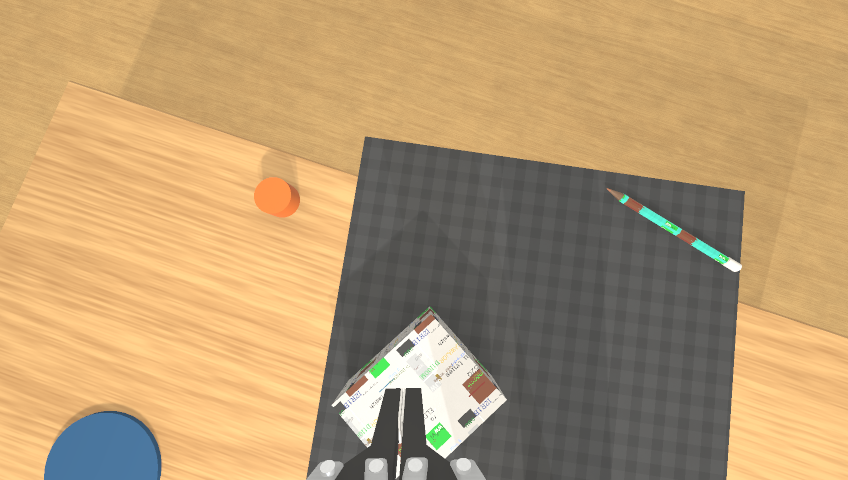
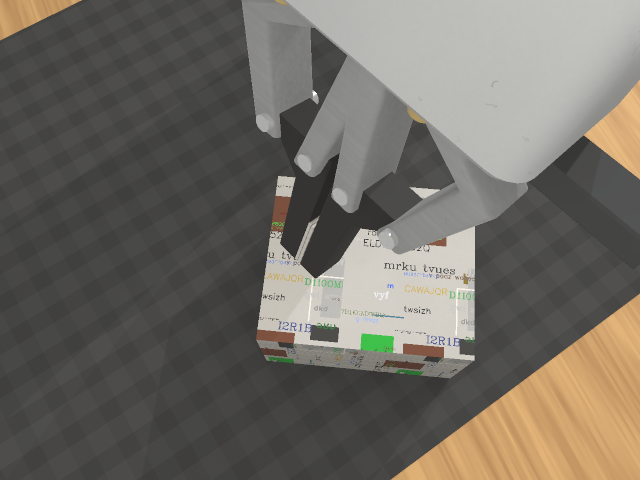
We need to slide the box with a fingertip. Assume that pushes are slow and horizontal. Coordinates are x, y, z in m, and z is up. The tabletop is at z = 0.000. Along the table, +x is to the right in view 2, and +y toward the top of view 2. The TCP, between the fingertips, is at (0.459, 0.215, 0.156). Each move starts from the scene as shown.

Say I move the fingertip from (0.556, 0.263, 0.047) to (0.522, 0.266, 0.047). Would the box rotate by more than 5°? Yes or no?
Yes

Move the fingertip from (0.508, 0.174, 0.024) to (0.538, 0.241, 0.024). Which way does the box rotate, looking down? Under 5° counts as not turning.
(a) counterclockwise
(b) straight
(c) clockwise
a

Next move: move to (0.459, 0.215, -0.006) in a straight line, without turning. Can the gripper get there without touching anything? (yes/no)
no

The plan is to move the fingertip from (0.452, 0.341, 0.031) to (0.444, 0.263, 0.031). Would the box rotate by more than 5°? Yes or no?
Yes

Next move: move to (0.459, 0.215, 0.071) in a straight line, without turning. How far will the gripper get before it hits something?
All the way
